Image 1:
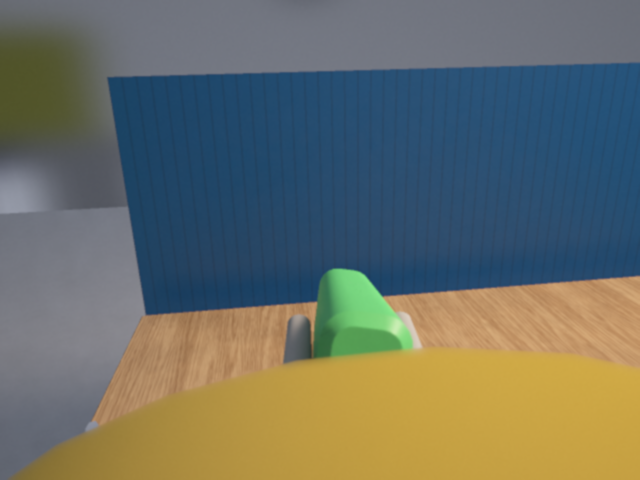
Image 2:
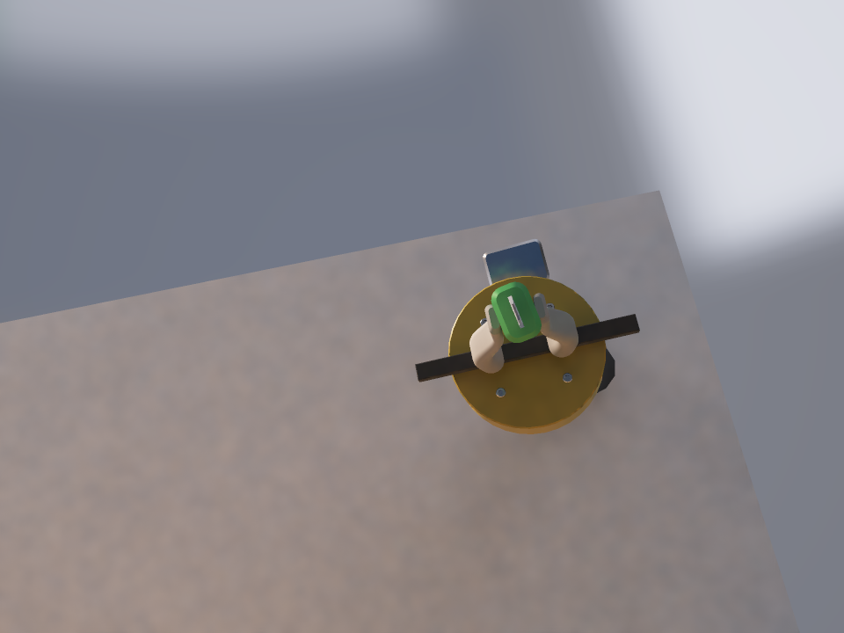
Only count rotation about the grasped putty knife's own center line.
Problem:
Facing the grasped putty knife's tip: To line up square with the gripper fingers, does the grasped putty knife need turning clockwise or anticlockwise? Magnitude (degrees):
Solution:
Clockwise, 9°
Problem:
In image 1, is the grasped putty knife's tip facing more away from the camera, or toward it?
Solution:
Away
